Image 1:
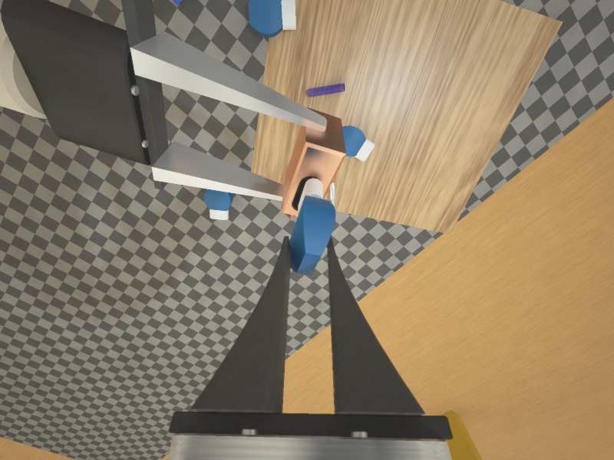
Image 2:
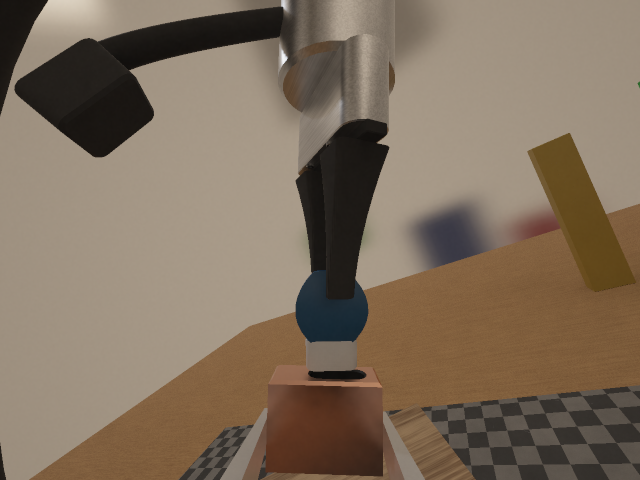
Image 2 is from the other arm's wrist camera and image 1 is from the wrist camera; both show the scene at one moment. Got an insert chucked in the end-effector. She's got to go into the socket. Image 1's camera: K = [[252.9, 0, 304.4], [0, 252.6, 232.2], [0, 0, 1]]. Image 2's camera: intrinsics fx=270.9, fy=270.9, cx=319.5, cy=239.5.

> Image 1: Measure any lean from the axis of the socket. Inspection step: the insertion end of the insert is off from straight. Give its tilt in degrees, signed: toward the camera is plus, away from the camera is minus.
-2°
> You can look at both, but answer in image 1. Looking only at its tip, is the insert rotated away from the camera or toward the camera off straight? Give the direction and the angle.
Away from the camera, 2°
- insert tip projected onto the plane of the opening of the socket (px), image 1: [309, 192]
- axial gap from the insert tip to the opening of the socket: 2.7 mm
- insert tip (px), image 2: [331, 367]
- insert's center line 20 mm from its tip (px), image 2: [331, 330]
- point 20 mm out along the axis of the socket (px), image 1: [305, 217]
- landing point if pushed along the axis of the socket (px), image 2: [331, 372]
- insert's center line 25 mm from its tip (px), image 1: [309, 223]
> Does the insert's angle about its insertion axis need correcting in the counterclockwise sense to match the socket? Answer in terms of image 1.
No.
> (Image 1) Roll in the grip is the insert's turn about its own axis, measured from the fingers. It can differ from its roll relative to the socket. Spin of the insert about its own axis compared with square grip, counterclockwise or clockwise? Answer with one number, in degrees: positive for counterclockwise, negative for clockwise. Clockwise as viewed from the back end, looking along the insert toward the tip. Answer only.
-19
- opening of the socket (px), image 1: [306, 195]
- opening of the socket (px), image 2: [337, 373]
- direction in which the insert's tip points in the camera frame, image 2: [0.01, 1.00, -0.08]
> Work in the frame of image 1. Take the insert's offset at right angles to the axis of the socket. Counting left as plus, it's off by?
-2.5 mm
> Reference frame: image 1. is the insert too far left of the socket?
no
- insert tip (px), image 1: [309, 195]
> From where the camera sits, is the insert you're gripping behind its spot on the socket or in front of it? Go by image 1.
In front
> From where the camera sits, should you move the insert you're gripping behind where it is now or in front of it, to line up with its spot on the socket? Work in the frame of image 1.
Behind
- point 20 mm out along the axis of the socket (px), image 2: [337, 336]
